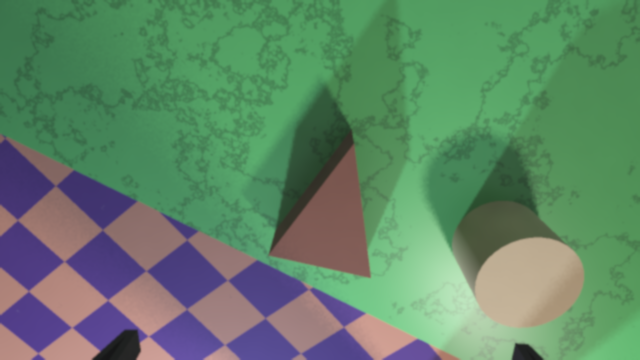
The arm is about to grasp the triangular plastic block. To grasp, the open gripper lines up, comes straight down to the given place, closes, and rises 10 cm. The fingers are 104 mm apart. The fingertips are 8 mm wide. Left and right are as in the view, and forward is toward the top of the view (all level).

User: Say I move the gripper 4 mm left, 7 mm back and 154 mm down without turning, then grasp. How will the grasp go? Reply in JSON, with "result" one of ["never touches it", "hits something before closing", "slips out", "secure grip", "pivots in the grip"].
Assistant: {"result": "secure grip"}

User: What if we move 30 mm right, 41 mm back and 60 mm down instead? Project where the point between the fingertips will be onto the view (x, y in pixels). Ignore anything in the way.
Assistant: (395, 324)
